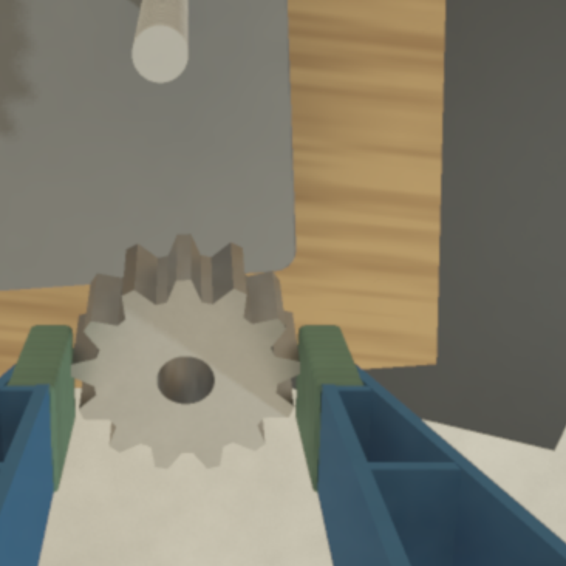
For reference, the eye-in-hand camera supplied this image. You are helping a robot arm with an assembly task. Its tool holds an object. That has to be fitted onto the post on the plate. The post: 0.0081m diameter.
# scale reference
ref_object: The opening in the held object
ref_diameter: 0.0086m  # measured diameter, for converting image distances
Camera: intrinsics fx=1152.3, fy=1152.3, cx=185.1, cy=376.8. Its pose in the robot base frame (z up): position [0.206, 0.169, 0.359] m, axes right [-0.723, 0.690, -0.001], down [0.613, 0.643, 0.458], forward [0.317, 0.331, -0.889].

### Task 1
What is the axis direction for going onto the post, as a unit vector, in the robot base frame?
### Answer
[0.00, 0.00, -1.00]
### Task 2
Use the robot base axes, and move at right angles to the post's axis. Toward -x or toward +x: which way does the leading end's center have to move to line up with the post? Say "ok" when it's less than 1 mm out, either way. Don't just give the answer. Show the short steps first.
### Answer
Move to the right ≈ -5.2 mm, along [-0.70, 0.72, 0.00]
Move further from the camera ≈ -40.9 mm, along [0.72, 0.70, 0.00]
x: -5.2 × -0.7 + -40.9 × 0.72 = -25.8 mm
So: -x
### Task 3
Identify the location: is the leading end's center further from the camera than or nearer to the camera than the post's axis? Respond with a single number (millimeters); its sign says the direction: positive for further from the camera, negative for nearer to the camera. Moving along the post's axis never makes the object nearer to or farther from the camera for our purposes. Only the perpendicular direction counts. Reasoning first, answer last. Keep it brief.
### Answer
Leading end at [185, 330], post at [160, 54]
Gap along the axis ≈ 6.6 mm
Pushed straight on, it lands at [186, 312]
Its miss has a component of 256.8 px further from the camera
Scale that way ≈ 6.28 px/mm
Offset = 256.8 / 6.28 = 40.9 mm
So: 40.9
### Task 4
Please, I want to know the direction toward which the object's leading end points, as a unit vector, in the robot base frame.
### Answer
[-0.08, -0.09, -0.99]
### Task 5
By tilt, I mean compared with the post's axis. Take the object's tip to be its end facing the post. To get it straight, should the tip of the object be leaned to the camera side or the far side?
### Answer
Lean it 7° to the far side.
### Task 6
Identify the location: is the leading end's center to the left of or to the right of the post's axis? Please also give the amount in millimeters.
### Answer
right, 5.2 mm
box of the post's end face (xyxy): [132, 25, 188, 82]
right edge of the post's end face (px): [188, 55]
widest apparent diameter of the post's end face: 57 px
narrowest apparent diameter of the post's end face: 56 px
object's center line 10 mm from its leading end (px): [185, 365]
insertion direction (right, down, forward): [0.00, -0.46, 0.89]
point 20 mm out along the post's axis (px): [156, 86]
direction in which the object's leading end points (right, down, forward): [0.00, -0.56, 0.83]
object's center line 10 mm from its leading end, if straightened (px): [185, 358]
